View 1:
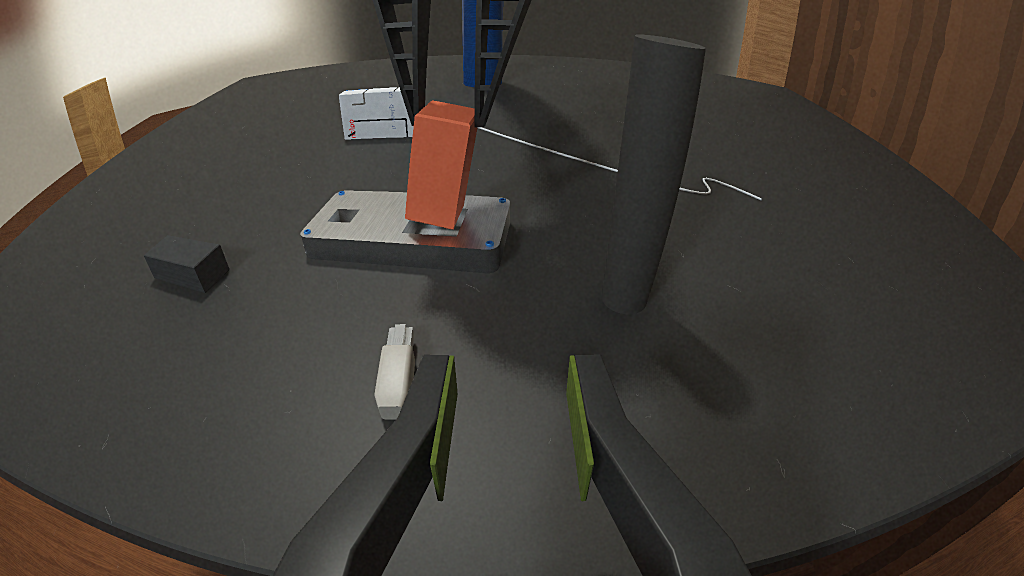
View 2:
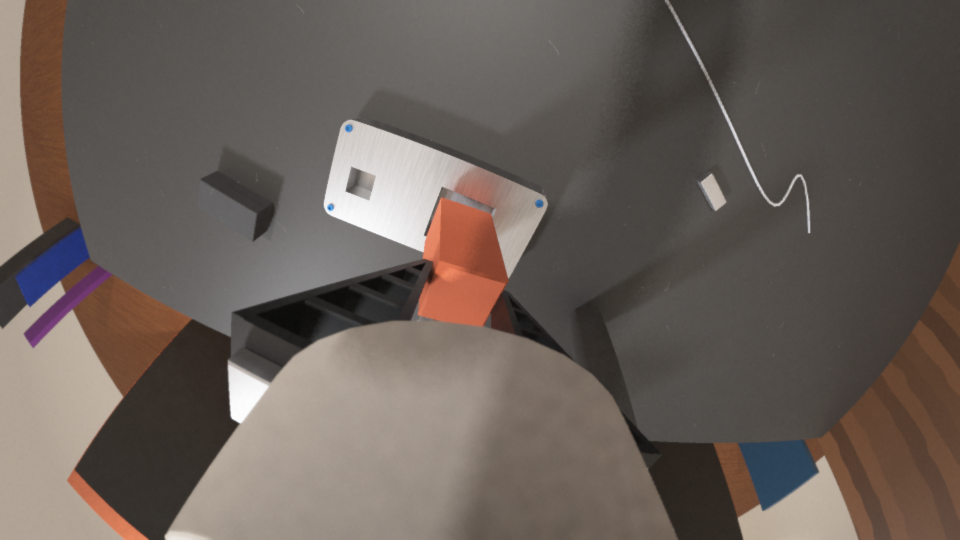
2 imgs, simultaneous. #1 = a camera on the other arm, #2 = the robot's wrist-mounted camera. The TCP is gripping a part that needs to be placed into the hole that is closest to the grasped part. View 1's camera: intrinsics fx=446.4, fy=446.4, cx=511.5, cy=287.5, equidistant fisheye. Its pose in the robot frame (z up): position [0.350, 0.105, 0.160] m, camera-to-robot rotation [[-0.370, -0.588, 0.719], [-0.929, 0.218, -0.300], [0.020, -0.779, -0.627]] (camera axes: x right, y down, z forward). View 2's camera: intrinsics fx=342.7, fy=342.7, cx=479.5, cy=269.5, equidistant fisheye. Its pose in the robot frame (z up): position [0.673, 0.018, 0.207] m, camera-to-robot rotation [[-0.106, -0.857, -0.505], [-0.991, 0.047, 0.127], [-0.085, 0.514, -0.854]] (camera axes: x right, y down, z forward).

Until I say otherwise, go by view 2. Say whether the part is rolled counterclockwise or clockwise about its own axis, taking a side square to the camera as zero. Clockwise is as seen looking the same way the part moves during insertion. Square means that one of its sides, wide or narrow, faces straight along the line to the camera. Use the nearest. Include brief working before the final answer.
Across its tip, its midline runs from (434, 219) to (479, 233)
Square to the camera, that would run from (433, 228) to (480, 225)
So it's rolled about 24° clockwise
Answer: clockwise
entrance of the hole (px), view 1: (436, 220)
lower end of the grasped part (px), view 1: (435, 213)
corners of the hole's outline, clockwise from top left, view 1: (418, 206), (468, 208), (456, 236), (401, 232)
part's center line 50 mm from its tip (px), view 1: (445, 140)
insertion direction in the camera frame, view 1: [-0.02, 0.78, 0.63]
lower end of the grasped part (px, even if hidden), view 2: (457, 226)
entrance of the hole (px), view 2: (458, 222)
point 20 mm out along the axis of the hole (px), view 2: (453, 236)
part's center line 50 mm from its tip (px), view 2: (460, 275)
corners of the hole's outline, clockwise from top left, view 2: (441, 186), (496, 209), (474, 256), (423, 235)
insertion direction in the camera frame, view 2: [0.09, -0.51, 0.85]
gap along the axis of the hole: 5.5 mm
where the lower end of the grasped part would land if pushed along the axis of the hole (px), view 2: (458, 223)
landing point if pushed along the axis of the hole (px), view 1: (435, 220)
